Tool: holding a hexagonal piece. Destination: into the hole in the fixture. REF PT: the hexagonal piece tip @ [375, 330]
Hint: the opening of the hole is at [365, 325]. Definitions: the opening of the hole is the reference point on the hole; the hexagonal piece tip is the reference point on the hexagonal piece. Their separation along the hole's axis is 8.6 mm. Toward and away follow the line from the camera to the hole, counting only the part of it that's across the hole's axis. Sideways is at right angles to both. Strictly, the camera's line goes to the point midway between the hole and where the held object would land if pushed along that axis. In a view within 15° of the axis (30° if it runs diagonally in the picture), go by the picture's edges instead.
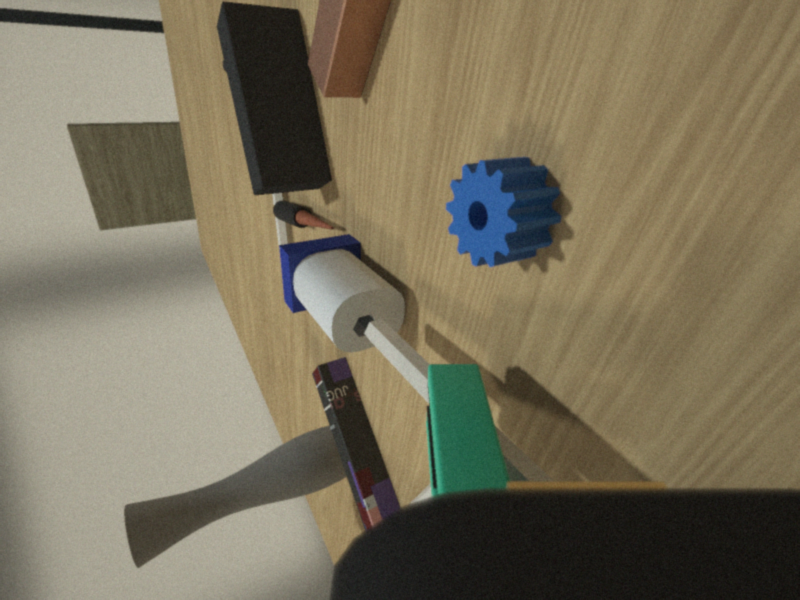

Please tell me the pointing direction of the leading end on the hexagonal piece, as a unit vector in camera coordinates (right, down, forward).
[-0.50, -0.40, 0.77]
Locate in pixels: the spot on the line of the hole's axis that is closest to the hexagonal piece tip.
[375, 336]
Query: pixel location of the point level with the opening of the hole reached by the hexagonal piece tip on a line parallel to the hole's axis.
[365, 319]
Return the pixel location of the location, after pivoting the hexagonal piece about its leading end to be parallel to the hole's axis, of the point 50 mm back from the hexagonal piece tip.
[460, 416]
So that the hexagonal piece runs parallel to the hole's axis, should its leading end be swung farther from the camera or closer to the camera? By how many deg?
Closer, 3°
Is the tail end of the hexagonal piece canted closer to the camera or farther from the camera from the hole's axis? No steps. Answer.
Closer
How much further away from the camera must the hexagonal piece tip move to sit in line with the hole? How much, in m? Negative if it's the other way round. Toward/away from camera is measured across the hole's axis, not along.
0.002
